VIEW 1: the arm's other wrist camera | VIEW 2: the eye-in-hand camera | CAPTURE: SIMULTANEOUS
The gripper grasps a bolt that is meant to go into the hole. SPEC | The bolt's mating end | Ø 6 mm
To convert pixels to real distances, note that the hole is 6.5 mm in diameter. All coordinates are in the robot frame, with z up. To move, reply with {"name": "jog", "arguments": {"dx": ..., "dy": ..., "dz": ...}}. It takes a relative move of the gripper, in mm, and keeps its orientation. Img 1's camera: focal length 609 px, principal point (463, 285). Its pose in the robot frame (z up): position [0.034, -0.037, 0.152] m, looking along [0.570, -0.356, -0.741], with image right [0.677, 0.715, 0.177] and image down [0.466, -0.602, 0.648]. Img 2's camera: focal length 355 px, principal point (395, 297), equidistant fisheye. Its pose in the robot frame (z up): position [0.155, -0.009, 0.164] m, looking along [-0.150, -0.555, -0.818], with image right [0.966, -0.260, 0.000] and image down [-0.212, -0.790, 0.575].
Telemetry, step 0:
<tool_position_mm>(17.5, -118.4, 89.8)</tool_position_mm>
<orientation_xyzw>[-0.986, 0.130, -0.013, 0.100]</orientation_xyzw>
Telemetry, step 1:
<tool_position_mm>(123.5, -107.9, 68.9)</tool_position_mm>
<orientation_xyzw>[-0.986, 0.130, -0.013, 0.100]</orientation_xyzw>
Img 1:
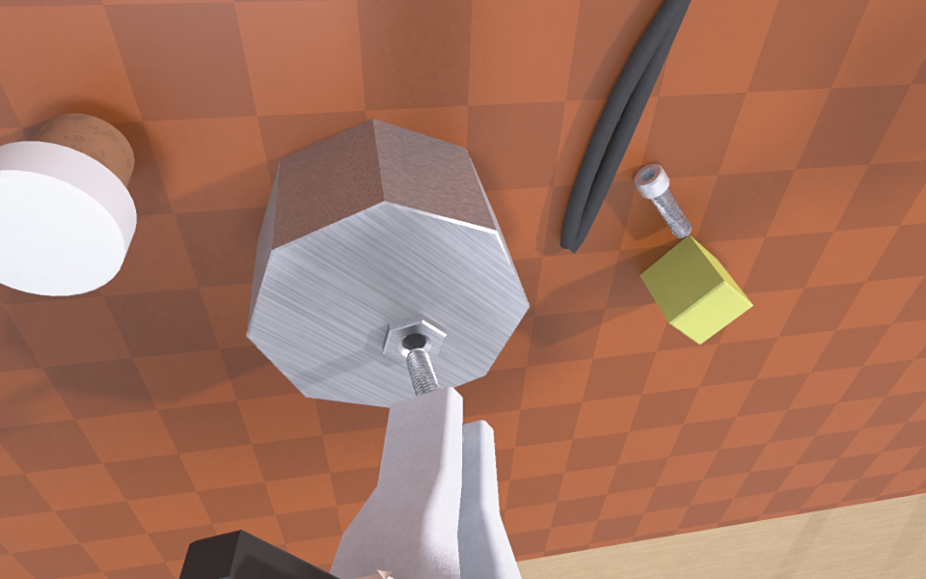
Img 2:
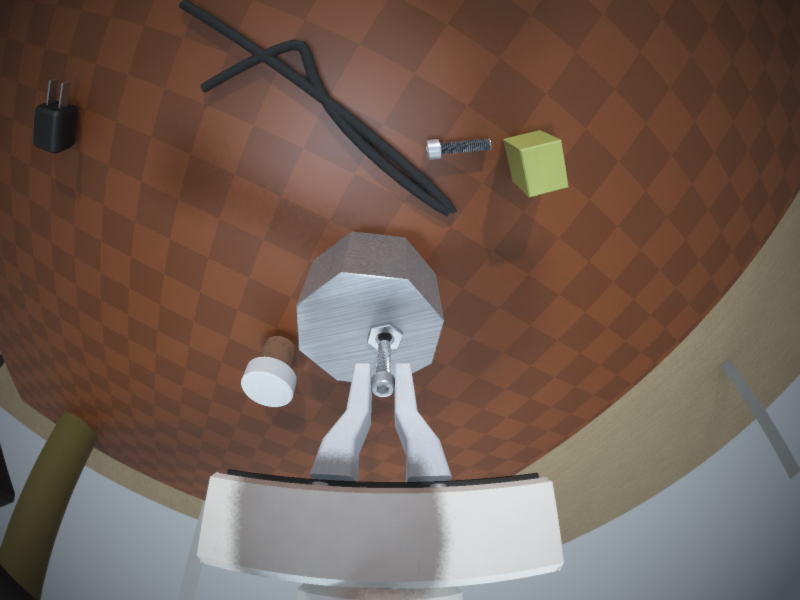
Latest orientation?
[-0.986, 0.130, -0.013, 0.100]
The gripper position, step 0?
(17.5, -118.4, 89.8)
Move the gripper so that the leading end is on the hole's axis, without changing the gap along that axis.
{"name": "jog", "arguments": {"dx": 0.0, "dy": 0.0, "dz": 0.0}}
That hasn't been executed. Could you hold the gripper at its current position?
{"name": "jog", "arguments": {"dx": 0.0, "dy": 0.0, "dz": 0.0}}
